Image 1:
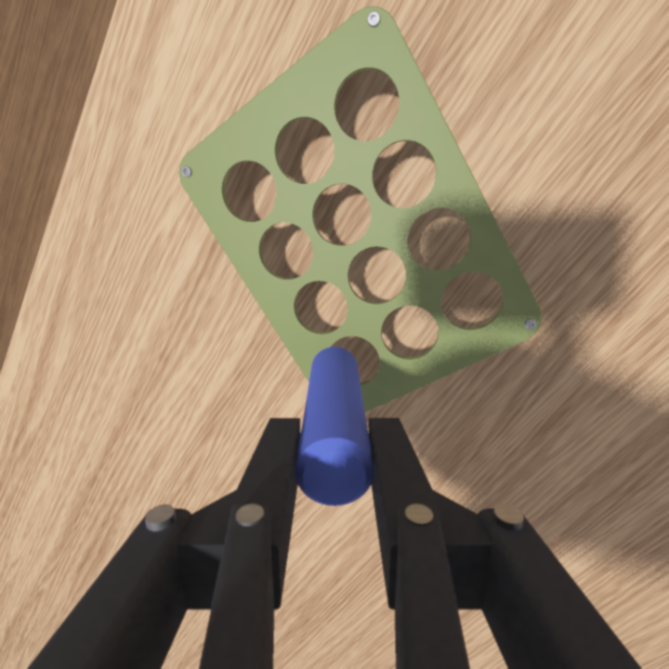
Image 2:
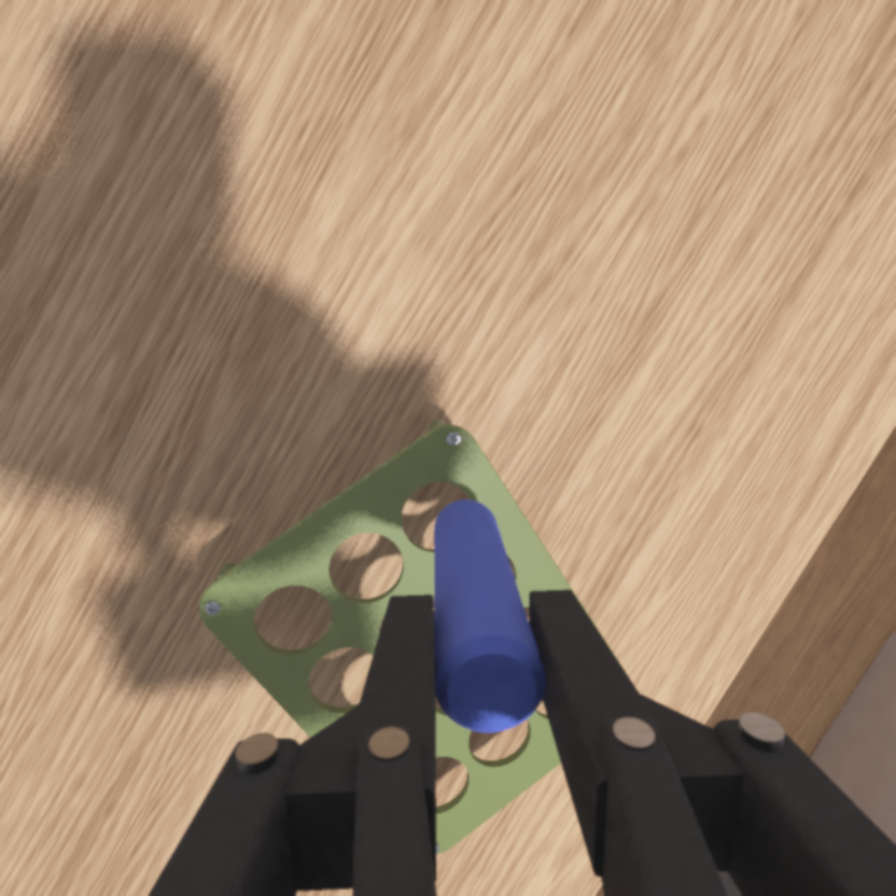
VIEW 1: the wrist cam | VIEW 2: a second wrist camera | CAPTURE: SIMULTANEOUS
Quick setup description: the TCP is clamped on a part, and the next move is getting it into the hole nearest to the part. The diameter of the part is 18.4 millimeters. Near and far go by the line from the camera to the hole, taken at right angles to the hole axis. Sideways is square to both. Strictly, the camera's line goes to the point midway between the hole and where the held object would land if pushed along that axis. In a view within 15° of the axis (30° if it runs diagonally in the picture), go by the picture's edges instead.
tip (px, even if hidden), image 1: (334, 366)
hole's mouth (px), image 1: (353, 361)
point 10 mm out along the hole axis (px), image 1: (349, 370)
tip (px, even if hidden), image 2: (465, 527)
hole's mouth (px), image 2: (438, 517)
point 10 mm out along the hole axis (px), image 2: (445, 528)
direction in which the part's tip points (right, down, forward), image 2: [-0.03, -0.23, 0.97]
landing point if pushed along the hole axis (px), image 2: (458, 517)
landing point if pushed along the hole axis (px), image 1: (338, 358)
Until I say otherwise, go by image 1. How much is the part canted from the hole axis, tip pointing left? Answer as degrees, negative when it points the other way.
9
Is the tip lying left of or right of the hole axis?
left
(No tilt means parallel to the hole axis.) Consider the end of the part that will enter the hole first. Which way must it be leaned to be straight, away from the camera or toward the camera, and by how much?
Toward the camera, 6°
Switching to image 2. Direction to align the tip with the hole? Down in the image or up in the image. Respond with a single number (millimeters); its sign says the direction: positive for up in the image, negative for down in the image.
1
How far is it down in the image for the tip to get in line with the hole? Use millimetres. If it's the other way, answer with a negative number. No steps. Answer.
-1
